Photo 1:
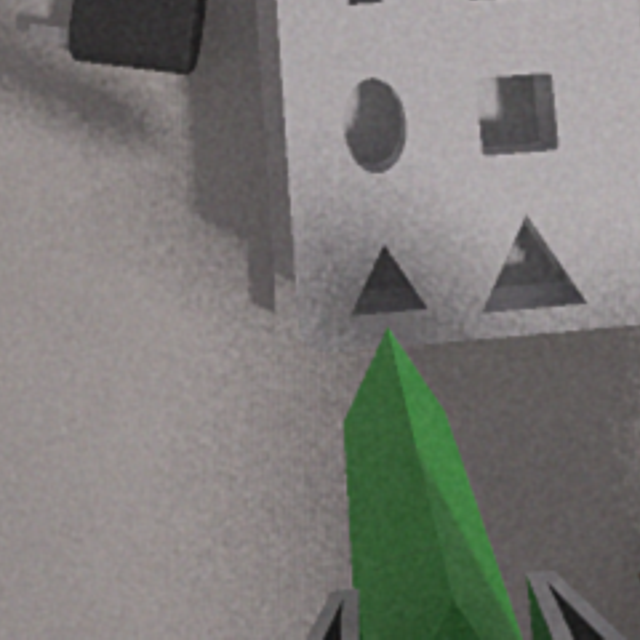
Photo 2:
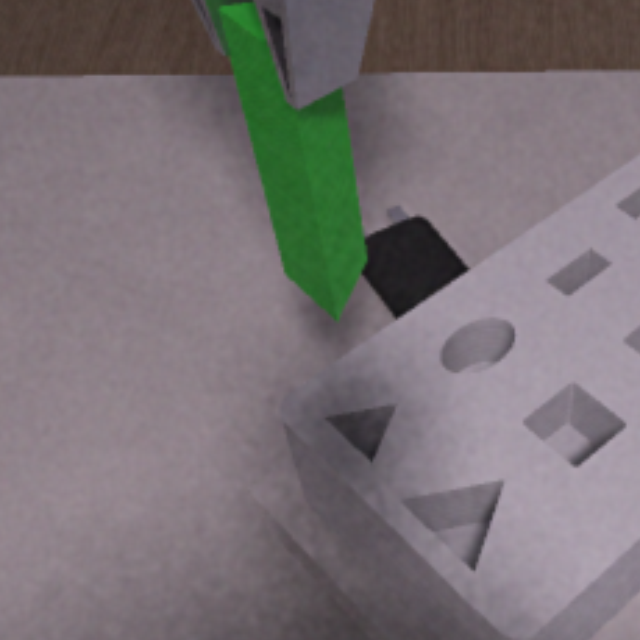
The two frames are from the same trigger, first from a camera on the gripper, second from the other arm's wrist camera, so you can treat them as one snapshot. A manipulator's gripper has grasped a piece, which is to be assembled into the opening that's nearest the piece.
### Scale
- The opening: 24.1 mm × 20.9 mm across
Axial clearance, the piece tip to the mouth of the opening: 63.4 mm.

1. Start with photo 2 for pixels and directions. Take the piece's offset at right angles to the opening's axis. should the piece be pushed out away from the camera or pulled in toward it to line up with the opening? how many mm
pulled in toward the camera, 2 mm
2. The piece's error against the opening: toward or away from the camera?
Away
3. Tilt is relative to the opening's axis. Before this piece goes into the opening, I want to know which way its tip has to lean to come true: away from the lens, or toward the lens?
Toward the lens
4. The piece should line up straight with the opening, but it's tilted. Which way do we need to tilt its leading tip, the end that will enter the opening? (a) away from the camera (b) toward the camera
b
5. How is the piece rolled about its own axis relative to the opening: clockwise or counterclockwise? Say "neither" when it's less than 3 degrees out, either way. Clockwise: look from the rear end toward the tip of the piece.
neither
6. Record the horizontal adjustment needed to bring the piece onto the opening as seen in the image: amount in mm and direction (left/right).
3 mm right
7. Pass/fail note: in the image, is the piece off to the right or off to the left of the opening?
Off to the left
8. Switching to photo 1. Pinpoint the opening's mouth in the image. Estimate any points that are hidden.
[387, 289]
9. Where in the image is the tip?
[391, 386]
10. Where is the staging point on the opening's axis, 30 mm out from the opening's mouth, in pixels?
[394, 324]
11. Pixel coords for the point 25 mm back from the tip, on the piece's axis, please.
[405, 450]
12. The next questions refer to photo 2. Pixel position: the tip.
[330, 285]
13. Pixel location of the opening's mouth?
[364, 427]
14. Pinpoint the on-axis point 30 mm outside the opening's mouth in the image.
[354, 368]
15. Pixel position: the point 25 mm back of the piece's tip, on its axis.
[316, 215]
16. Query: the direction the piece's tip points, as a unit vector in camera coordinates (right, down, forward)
[0.01, 0.53, 0.85]
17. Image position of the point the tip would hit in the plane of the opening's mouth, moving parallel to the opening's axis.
[355, 424]
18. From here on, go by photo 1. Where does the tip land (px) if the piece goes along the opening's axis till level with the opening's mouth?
[378, 294]
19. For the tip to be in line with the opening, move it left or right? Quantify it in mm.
Right, 3 mm
